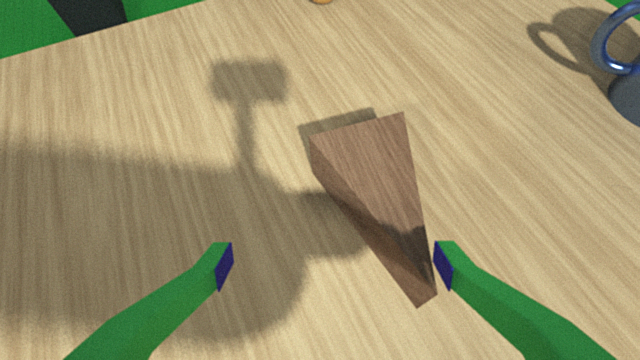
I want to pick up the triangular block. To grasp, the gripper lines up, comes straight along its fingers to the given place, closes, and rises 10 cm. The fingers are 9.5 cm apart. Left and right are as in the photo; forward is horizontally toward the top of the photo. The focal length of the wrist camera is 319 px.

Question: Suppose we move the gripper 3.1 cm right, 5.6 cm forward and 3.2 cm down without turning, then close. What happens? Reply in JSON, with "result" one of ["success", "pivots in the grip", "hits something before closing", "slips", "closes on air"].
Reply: {"result": "success"}

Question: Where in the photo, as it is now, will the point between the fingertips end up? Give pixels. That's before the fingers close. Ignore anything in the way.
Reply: (377, 182)
